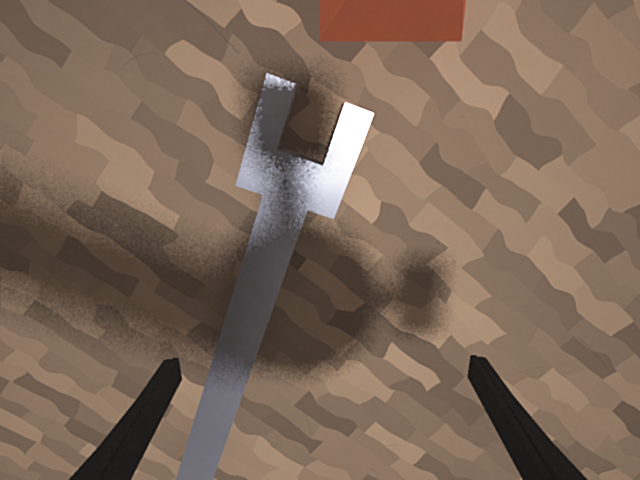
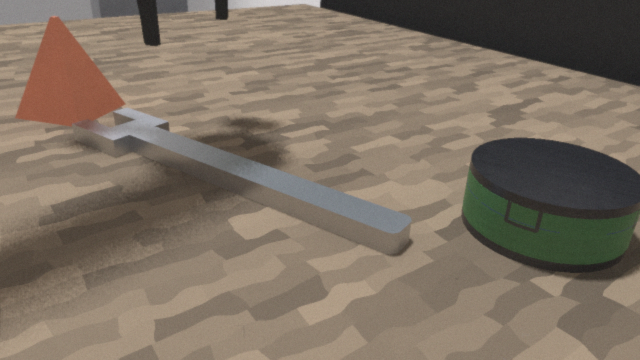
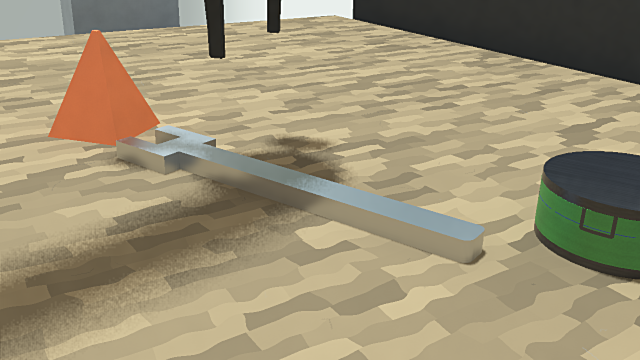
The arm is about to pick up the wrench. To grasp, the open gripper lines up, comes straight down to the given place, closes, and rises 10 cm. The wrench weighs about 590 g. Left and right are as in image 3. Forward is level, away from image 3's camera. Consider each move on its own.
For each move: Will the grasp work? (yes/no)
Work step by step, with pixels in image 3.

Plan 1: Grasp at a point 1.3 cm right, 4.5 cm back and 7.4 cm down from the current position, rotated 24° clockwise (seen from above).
Open fingertips: (209, 201) and (312, 161)
Their height above the table: 0.6 cm
Way in: clear.
The fingers overlap it by 0.7 cm from their tips.
Width at the pads: 2.1 cm
Once gripped, the pads press on it head-on.
Weight: about 590 g
Center of mass: (266, 179), 0.1 cm horizontally from the middle of where it's gripped
The pads can hold that.
Answer: yes

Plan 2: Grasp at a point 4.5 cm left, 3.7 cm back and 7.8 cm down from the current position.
Open fingertips: (134, 206) and (204, 155)
Their height above the table: 0.3 cm
Way in: a finger hits the wrench at (199, 141).
Answer: no

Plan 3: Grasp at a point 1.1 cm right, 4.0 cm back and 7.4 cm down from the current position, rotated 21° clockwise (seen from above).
Open fingertips: (208, 198) and (305, 157)
Their height above the table: 0.7 cm
Way in: clear.
The fingers overlap it by 0.6 cm from their tips.
Width at the pads: 2.0 cm
Once gripped, the pads press on it head-on.
Weight: about 590 g
Center of mass: (266, 179), 0.6 cm horizontally from the middle of where it's gripped
The pads can hold that.
Answer: yes

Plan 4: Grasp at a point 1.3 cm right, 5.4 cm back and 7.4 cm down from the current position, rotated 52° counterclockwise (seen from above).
Open fingertips: (228, 162) and (306, 210)
Their height above the table: 0.6 cm
Way in: a finger hits the wrench at (222, 154).
Answer: no

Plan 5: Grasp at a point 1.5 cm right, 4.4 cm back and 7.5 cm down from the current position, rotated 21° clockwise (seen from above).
Open fingertips: (215, 202) and (313, 161)
Their height above the table: 0.5 cm
Way in: clear.
The fingers overlap it by 0.7 cm from their tips.
Width at the pads: 2.1 cm
Once gripped, the pads press on it head-on.
Weight: about 590 g
Center of mass: (266, 179), 0.0 cm horizontally from the middle of where it's gripped
The pads can hold that.
Answer: yes

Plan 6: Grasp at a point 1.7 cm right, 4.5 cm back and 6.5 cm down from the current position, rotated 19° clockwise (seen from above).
Open fingertips: (219, 187) and (314, 146)
Their height above the table: 1.6 cm
Way in: clear.
Between the pads: nothing. They close 0.3 cm short of it.
Answer: no
